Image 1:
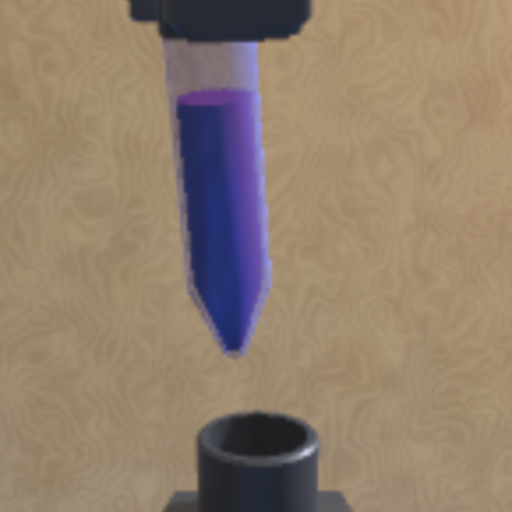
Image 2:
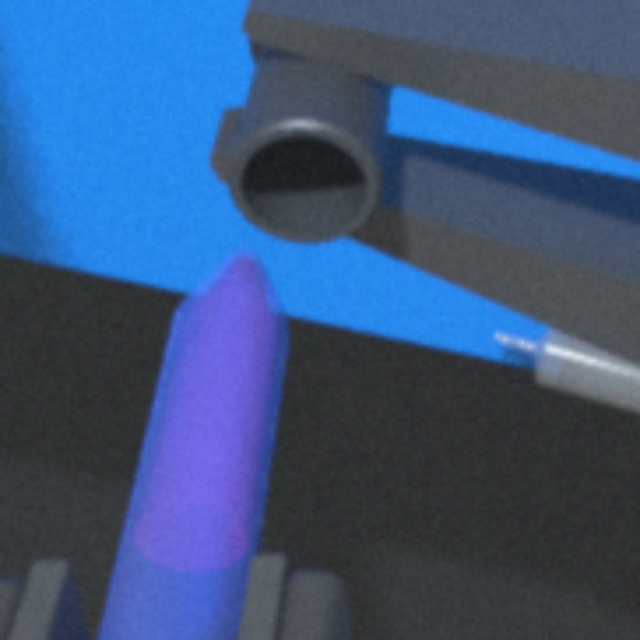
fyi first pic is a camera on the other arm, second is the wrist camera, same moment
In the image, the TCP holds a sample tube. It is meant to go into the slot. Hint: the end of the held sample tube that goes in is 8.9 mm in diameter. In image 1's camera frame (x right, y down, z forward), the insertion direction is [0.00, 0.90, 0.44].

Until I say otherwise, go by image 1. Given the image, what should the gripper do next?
Tilt the sample tube's rear end 4° right, pivoting on its tip. Shift the sample tube 2.5 mm right and 3.6 mm toward the camera. Then push it straight in.
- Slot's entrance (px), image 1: (257, 435)
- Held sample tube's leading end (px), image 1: (234, 354)
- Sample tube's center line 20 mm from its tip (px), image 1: (220, 176)
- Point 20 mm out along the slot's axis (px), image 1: (257, 261)
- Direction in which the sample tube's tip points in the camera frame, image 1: [0.06, 0.88, 0.46]
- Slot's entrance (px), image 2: (304, 186)
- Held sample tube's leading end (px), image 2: (245, 257)
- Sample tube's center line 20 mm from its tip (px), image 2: (209, 445)
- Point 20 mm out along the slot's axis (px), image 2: (276, 340)
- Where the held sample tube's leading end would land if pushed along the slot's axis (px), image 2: (258, 200)
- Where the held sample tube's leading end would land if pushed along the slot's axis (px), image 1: (235, 421)

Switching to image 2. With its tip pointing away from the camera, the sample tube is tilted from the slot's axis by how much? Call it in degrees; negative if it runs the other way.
-4

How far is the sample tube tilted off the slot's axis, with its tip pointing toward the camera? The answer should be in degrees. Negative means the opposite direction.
4
